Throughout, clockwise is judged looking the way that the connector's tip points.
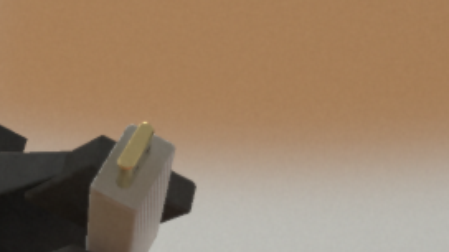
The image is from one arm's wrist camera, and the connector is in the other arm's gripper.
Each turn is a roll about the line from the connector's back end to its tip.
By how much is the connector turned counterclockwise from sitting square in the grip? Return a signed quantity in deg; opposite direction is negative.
15

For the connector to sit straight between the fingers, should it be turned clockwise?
yes
